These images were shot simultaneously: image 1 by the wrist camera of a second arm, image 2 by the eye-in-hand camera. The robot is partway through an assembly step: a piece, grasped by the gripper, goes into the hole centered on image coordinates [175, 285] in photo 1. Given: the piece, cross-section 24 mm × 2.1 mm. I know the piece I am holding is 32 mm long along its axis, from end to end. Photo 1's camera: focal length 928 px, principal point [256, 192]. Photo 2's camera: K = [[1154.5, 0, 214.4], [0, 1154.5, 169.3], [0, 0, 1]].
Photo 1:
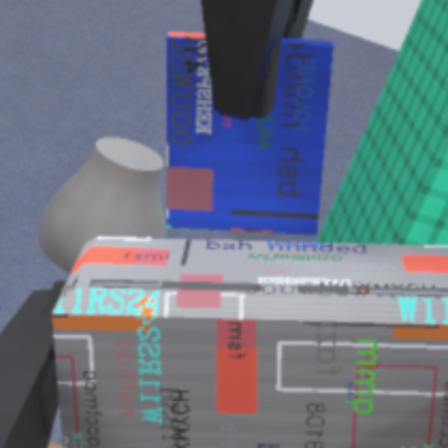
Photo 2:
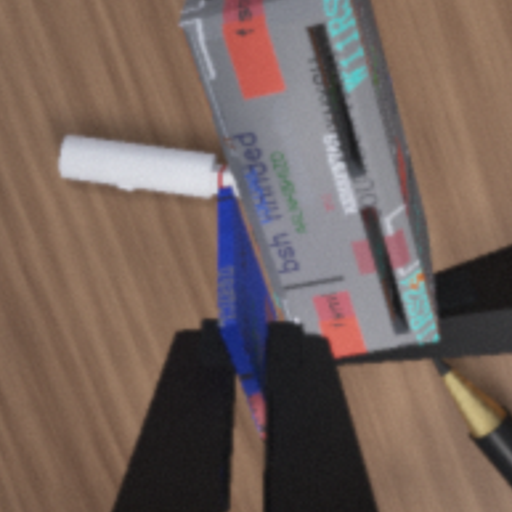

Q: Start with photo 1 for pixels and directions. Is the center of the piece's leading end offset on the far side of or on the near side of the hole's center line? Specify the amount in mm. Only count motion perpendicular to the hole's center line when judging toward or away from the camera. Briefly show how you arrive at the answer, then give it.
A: Photo 1: leading end at [242, 228], hole at [175, 285]
Photo 2: leading end at [247, 252], hole at [385, 273]
Let g be the gap along the axis, d the offset away from photo 1's camera, and s the offset to the right in photo 1
s ≈ 10.1 mm
In photo 1 it looks 8.7 mm out along the axis: 0.88 g + 0.47 d - 0.02 s = 8.7
In photo 2 it looks -19.9 mm across the axis (right is positive): -0.97 d - 0.26 s = -19.9
Solving: g = 0.6 mm, d = 17.8 mm
=> 17.8 mm to the far side
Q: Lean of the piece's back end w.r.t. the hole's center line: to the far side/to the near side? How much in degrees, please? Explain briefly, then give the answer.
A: If it were straight, the piece would be seen about 66° from end-on
It's seen about 59° from end-on
Its back end leans 66 - 59 = 7° to the near side, so its leading end points to the far side
=> 7 deg to the near side
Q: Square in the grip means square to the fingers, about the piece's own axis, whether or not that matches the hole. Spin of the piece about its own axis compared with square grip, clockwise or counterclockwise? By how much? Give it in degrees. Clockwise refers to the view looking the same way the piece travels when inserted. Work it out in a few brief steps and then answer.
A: Across its leading end, its midline runs from [167, 224] to [316, 233]
Square in the fingers, that would run from [173, 213] to [313, 244]
So it's rolled about 17° counterclockwise
=> 17 deg counterclockwise
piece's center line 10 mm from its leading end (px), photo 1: [244, 173]
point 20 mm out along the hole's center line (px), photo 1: [172, 152]
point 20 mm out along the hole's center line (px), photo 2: [389, 367]
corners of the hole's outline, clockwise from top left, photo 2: [358, 208], [375, 205], [410, 332], [394, 335]
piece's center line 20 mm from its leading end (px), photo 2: [251, 337]
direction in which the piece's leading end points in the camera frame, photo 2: [0.00, -0.50, 0.87]
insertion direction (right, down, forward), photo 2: [0.09, -0.55, 0.83]
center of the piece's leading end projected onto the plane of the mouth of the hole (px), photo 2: [248, 249]
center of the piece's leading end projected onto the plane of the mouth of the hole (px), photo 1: [242, 232]
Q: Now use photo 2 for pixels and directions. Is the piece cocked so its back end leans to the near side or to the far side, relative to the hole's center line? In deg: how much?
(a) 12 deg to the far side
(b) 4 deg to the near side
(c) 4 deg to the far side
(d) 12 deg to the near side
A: b
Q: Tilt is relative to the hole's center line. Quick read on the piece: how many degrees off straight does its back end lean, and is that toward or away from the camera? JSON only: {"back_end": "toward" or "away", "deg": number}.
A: {"back_end": "toward", "deg": 4}
